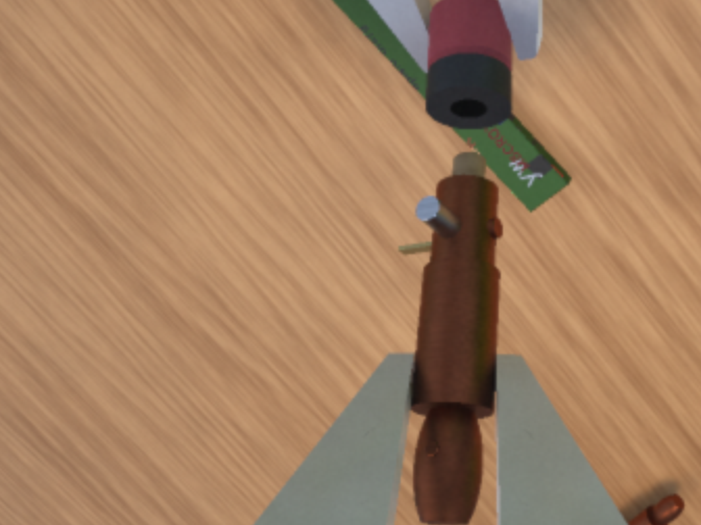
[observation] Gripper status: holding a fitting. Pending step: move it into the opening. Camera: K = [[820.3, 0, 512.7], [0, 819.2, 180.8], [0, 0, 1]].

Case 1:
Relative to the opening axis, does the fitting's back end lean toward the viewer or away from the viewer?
Toward

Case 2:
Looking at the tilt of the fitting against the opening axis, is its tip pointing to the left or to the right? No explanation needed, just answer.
Right

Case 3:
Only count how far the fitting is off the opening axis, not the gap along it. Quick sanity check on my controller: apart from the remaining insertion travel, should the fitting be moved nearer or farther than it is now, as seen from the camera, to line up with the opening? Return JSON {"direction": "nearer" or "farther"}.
{"direction": "nearer"}

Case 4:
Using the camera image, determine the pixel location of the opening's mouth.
[468, 108]

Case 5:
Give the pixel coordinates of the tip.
[469, 159]

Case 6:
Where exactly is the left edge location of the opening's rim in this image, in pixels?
[450, 108]

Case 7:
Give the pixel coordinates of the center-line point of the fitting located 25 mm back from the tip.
[461, 278]

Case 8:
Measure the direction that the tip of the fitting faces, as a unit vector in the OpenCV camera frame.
[0.04, -0.88, 0.46]

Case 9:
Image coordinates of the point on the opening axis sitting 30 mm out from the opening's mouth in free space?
[465, 249]

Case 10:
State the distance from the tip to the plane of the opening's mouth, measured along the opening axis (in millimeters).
10.3 mm

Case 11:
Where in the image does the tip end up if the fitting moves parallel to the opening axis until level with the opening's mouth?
[470, 114]

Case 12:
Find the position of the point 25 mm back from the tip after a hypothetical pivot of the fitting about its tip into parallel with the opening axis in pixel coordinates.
[466, 280]
